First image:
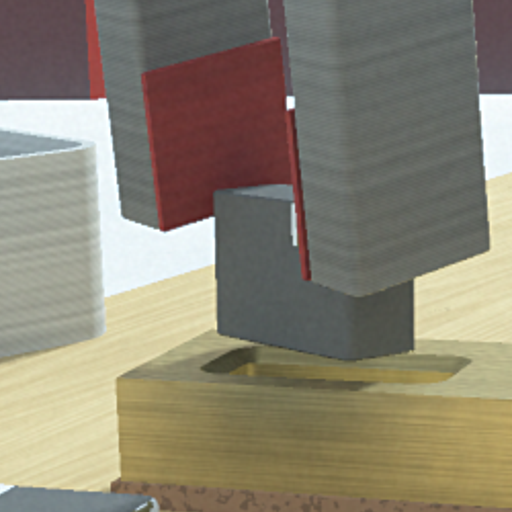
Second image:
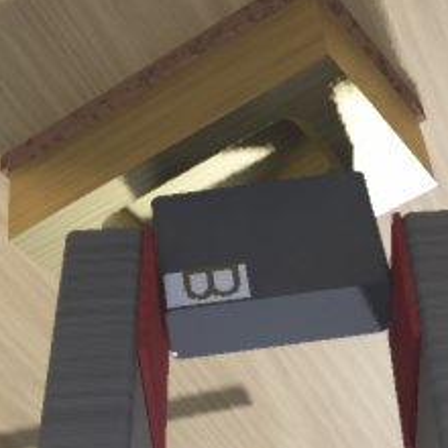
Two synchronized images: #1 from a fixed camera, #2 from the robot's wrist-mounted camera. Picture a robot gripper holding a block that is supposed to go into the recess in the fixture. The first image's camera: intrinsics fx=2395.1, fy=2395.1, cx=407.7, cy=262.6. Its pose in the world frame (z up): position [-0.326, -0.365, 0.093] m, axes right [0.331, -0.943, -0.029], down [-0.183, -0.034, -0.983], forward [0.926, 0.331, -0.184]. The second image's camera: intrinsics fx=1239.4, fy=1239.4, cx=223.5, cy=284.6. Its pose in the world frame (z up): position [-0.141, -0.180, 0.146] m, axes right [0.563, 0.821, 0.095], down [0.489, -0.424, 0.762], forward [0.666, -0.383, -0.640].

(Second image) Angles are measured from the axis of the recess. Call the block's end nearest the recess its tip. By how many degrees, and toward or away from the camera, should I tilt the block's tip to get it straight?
2 degrees, away from the camera.
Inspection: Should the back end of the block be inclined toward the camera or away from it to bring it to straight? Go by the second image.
The back end should be inclined 2° toward the camera.
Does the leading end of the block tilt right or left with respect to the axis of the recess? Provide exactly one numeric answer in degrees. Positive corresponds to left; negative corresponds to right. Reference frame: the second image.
+1
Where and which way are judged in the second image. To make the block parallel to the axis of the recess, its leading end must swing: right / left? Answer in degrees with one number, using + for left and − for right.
-1
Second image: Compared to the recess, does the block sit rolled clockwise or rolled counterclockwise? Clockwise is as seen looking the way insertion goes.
Clockwise
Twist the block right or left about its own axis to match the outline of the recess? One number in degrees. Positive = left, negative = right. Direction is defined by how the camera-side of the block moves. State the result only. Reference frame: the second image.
+31
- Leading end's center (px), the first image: (313,342)
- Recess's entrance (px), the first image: (335,364)
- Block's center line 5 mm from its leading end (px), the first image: (313,307)
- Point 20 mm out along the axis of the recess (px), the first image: (330,222)
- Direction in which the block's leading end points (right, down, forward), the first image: [0.01, 0.99, 0.14]
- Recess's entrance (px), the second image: (222,201)
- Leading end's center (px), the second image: (258,209)
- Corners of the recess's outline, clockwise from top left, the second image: (109,225), (289,124), (337,176), (162,269)
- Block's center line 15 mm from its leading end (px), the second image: (273,288)
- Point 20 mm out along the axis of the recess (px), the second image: (236,304)
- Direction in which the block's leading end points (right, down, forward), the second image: [-0.12, -0.79, 0.61]
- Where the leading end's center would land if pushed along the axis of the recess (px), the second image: (257,198)
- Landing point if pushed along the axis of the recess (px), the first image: (314,358)
